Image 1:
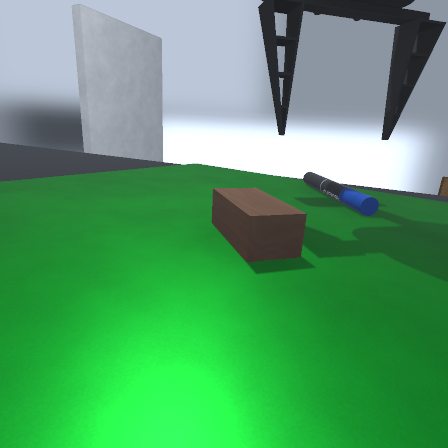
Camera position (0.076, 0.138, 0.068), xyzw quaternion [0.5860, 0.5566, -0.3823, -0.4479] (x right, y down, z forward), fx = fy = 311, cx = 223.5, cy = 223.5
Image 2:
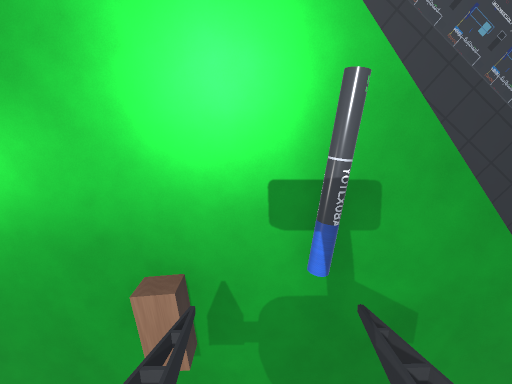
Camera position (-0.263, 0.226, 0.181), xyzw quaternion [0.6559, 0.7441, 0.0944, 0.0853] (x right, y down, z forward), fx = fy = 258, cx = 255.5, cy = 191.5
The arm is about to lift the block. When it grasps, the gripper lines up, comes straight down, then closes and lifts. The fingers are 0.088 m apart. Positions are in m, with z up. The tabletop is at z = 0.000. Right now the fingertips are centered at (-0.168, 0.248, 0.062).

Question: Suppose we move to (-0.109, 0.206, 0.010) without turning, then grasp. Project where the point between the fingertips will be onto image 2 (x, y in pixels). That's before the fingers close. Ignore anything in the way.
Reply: (207, 321)

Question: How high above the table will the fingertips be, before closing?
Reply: 0.010 m

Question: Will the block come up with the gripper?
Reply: No
